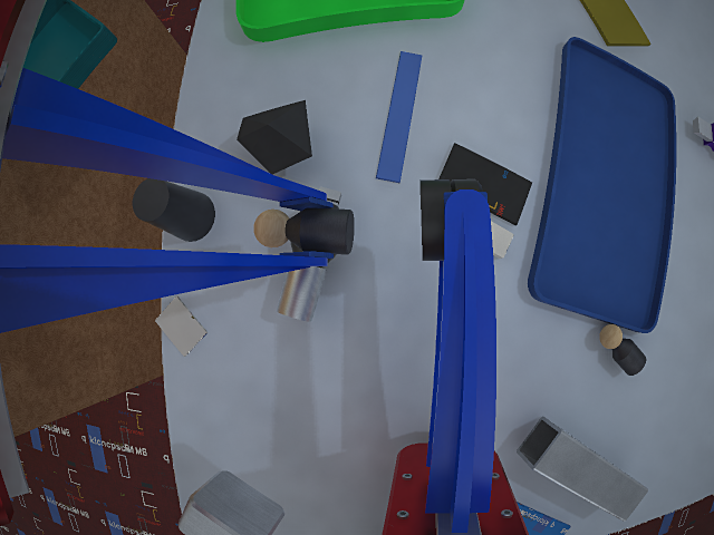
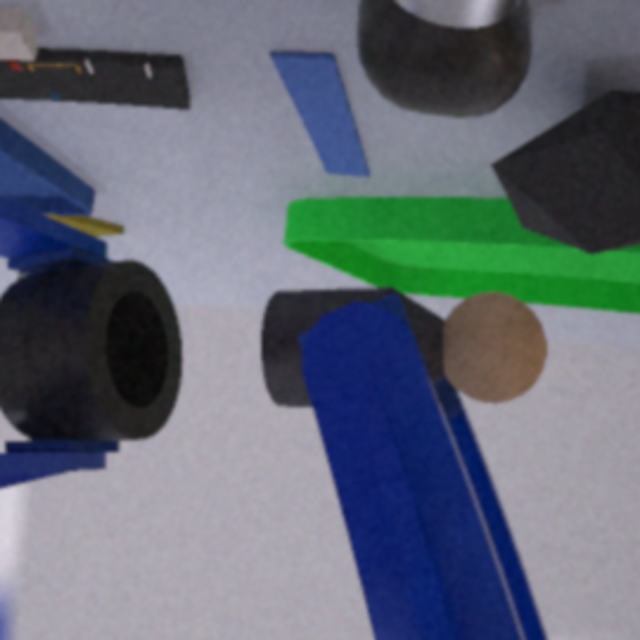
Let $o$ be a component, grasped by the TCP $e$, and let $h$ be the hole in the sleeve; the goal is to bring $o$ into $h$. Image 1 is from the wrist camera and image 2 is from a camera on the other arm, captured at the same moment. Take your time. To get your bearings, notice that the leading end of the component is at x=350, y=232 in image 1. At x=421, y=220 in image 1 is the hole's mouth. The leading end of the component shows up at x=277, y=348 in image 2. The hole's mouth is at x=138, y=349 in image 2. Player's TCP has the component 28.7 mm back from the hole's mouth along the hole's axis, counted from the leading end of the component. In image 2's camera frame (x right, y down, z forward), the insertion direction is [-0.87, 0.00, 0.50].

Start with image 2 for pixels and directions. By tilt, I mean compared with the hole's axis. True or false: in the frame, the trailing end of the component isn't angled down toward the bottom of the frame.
False
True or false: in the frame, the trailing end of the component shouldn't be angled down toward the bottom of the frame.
True
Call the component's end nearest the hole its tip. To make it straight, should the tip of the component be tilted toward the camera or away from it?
The tip should be tilted 5° away from the camera.
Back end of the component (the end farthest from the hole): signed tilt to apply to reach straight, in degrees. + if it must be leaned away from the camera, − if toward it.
-5°
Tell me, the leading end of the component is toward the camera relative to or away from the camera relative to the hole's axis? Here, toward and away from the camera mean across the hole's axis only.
Toward
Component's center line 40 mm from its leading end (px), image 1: x=259, y=227
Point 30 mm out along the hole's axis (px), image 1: x=348, y=222
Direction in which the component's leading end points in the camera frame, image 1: [0.99, 0.08, -0.14]
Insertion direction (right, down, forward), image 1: [0.99, -0.02, -0.17]
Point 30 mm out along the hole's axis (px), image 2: x=295, y=339
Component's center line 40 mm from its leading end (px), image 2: x=533, y=348
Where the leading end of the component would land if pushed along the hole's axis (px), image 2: x=126, y=358
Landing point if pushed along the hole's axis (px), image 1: x=421, y=230
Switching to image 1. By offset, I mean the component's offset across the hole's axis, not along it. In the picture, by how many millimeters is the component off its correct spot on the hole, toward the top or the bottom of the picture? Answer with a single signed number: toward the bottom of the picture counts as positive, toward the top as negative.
+3.9 mm
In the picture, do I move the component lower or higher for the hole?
Move it higher in the picture.
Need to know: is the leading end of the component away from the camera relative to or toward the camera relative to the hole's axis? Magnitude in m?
Toward, 0.0027 m
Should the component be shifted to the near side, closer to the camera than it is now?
No
